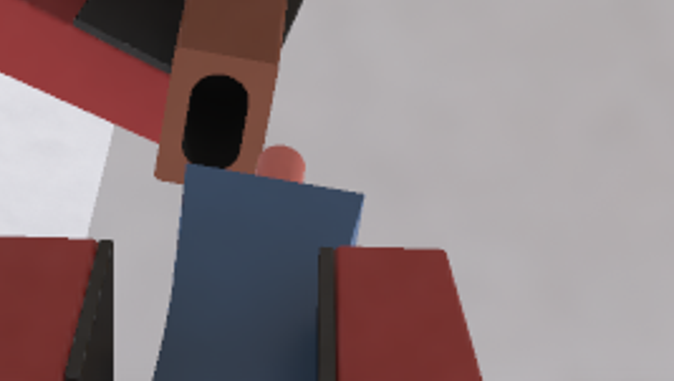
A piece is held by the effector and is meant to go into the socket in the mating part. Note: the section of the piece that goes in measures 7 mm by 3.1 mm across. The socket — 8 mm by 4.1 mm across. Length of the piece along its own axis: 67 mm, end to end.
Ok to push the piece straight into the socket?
Not yet. Tilt the piece's rear end 3° right and 5° towards the camera, pivoting on its leading end. Roll it 3° clockwise, as seen from its rear end. Shift the piece 4.7 mm left and 2.1 mm away from the camera. Then push it straight in.
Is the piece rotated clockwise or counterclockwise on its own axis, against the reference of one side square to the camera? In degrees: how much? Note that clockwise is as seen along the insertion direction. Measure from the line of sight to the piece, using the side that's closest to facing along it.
counterclockwise, 2°
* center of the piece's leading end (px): (278,185)
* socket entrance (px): (215,123)
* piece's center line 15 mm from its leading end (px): (245,357)
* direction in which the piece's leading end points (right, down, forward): [0.14, -0.47, 0.87]
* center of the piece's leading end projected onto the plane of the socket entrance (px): (287,108)
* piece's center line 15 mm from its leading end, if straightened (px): (260,342)
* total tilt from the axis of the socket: 6°
